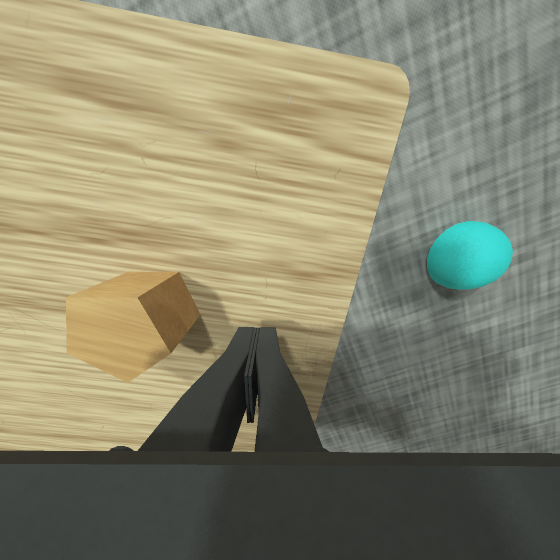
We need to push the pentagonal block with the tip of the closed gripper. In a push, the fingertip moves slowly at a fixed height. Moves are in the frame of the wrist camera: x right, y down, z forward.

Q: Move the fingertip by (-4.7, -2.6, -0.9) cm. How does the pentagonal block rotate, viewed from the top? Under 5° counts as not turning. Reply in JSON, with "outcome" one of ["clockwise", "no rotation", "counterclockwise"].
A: {"outcome": "counterclockwise"}

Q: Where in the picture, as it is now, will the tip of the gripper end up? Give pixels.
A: (149, 295)

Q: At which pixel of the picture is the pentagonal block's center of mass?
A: (141, 318)

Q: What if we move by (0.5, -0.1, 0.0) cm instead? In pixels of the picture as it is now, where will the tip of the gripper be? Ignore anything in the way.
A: (268, 344)

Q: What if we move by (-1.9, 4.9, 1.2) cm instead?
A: (225, 430)

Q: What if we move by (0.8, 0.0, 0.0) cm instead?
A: (274, 347)
